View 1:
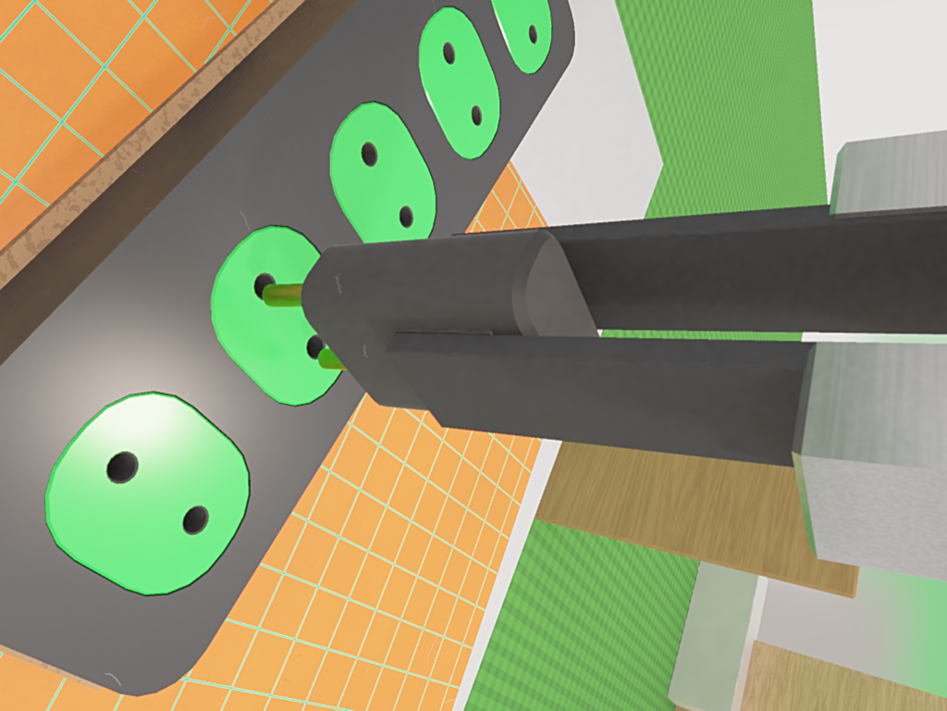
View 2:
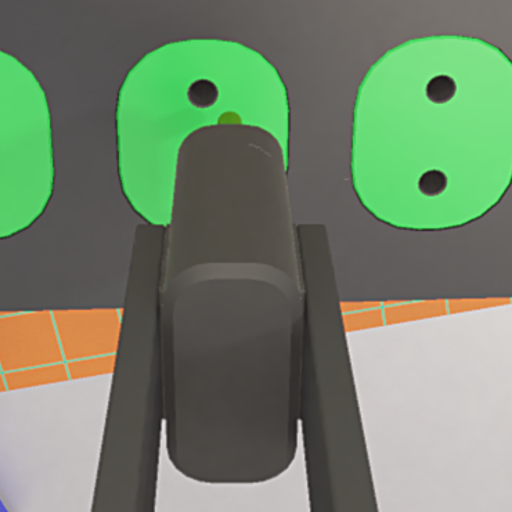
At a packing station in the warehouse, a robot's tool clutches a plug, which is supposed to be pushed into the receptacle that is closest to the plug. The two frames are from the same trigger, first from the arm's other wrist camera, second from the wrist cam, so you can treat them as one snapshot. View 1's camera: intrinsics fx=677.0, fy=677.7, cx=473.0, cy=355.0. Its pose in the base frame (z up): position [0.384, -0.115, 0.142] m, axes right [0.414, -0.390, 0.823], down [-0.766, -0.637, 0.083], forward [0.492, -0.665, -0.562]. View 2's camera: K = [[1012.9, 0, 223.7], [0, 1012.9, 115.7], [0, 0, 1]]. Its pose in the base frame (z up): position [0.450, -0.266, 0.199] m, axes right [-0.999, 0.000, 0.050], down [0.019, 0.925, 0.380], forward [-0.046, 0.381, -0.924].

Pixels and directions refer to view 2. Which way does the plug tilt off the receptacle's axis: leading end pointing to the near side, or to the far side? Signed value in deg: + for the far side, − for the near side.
-1
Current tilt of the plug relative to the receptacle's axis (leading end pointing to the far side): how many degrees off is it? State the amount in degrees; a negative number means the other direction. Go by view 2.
-1
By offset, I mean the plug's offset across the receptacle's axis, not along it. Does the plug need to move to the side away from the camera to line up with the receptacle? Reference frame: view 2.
No
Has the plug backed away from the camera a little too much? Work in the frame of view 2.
Yes
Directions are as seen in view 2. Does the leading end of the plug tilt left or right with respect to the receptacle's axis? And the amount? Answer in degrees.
right, 3°
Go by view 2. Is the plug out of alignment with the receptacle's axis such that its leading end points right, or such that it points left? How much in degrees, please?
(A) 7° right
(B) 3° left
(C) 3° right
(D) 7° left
C
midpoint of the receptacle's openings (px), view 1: (291, 318)
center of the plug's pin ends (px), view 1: (298, 328)
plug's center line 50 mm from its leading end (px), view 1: (513, 332)
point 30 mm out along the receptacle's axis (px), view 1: (398, 326)
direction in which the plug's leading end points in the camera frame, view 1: [-0.84, -0.03, 0.55]
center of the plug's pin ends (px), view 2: (229, 170)
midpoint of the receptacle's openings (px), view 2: (203, 141)
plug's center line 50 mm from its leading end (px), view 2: (231, 337)
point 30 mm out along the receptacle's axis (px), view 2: (209, 219)
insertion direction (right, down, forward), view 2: [-0.05, -0.38, 0.92]
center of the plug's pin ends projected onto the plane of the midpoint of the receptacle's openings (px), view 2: (227, 152)
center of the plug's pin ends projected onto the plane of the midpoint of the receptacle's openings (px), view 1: (273, 326)
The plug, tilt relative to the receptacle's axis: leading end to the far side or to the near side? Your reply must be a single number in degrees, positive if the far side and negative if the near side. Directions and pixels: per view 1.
-1
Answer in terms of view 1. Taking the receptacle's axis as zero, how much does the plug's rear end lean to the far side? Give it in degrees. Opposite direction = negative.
+1
